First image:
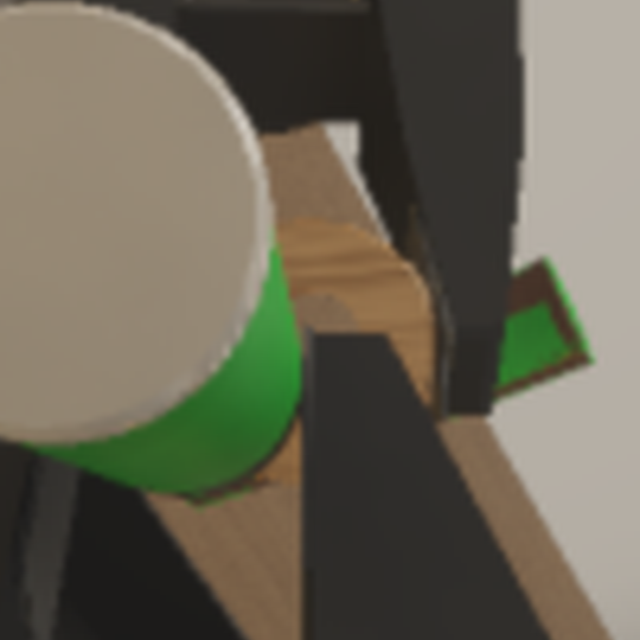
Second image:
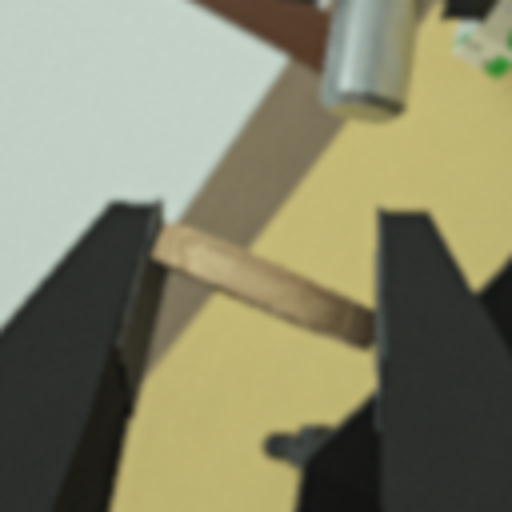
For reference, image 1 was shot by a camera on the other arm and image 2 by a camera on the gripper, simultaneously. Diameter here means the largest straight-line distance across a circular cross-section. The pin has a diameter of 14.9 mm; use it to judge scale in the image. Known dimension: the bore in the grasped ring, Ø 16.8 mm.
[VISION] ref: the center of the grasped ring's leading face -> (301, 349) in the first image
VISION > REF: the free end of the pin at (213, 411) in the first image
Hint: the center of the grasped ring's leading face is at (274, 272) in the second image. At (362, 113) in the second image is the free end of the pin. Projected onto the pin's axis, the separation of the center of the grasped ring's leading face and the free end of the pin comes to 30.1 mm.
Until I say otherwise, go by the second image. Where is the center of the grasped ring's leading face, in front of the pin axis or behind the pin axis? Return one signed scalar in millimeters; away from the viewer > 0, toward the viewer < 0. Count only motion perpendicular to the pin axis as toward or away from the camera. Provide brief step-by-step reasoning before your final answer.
Leading end at (274, 272), pin at (362, 113)
Gap along the axis ≈ 30.1 mm
Pushed straight on, it lands at (306, 87)
Its miss has a component of 17.1 px toward the viewer
Scale that way ≈ 1.61 px/mm
Offset = 17.1 / 1.61 = 10.6 mm
Answer: -10.6
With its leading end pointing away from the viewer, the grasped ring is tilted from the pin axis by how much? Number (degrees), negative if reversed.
-1
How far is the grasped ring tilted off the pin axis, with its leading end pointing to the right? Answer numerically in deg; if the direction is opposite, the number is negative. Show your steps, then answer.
Leading end at (274, 272)
10 mm back along its center line: (247, 331)
If it were straight, that would be at (263, 335)
The difference has a component of 16.3 px to the left
At about 6.66 px/mm, that's 16.3 / 6.66 = 2.4 mm
Its rear end leans asin(2.4 / 10) = 14° that way, so its leading end points to the right
Answer: 14
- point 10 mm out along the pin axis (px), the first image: (220, 419)
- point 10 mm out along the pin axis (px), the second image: (353, 170)
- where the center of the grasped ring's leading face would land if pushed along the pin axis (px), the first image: (293, 315)
